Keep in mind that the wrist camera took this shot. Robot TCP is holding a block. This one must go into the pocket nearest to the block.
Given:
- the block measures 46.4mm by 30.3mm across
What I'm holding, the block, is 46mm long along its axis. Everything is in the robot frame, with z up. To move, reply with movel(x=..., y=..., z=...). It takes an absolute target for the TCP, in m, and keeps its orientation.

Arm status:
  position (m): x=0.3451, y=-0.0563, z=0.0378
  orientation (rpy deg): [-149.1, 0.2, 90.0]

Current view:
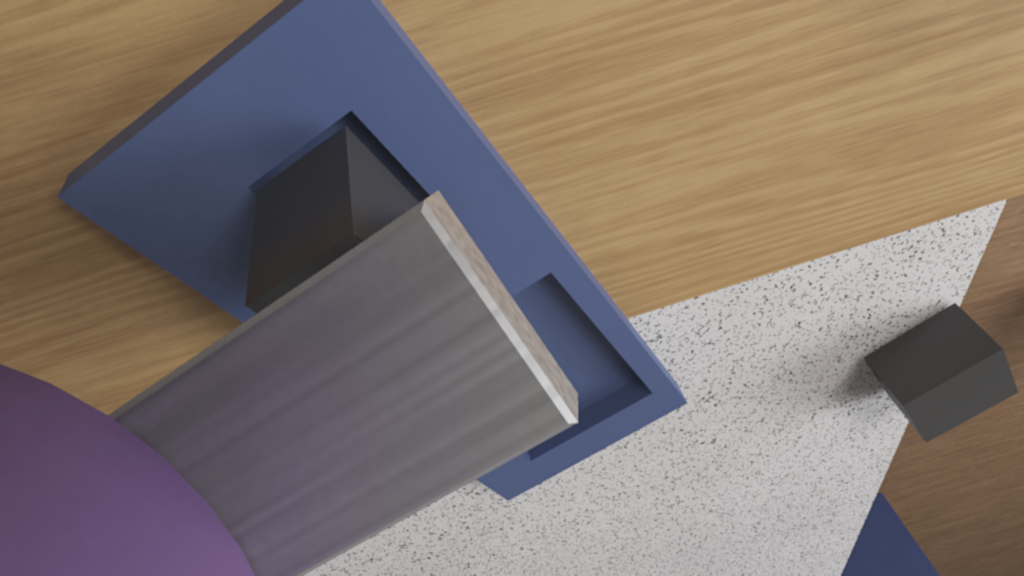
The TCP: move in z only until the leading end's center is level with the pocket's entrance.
movel(x=0.3451, y=-0.0563, z=0.0332)
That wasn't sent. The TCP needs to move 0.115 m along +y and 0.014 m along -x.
movel(x=0.3311, y=0.0587, z=0.0378)
